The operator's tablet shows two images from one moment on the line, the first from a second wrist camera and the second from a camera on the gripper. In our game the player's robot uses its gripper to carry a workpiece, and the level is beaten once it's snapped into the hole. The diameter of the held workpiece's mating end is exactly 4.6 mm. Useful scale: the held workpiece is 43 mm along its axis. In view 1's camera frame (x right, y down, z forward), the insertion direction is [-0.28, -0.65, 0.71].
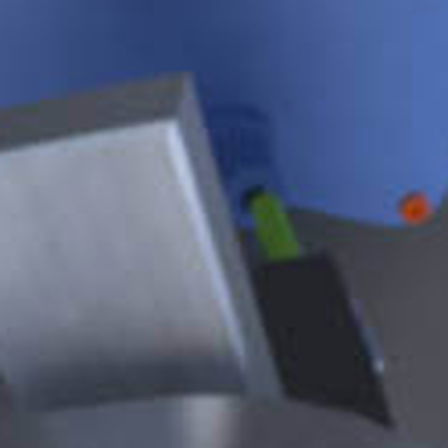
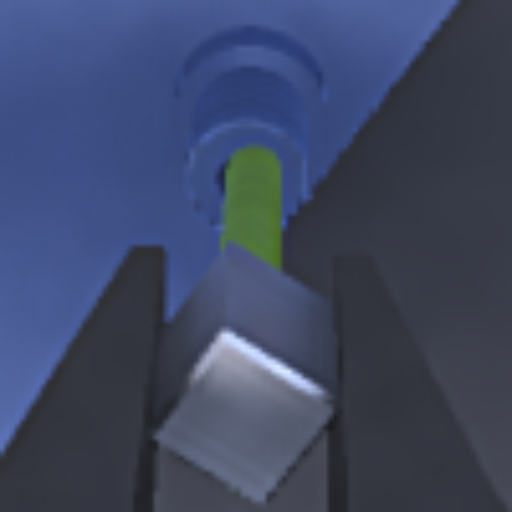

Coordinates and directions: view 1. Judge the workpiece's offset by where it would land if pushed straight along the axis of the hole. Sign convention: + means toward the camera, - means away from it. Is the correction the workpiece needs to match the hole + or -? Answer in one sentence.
The correction is +.
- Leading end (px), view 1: (265, 205)
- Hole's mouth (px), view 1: (254, 200)
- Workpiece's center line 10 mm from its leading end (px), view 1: (278, 240)
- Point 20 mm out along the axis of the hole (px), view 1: (281, 273)
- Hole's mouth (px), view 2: (246, 179)
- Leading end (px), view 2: (254, 171)
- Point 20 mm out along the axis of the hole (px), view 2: (241, 278)
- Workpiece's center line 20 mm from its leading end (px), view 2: (250, 270)
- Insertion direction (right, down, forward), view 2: [-0.04, -0.49, 0.87]
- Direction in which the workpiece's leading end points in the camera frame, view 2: [-0.04, -0.49, 0.87]
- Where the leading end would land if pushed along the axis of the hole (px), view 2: (254, 165)
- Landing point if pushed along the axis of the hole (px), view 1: (263, 201)
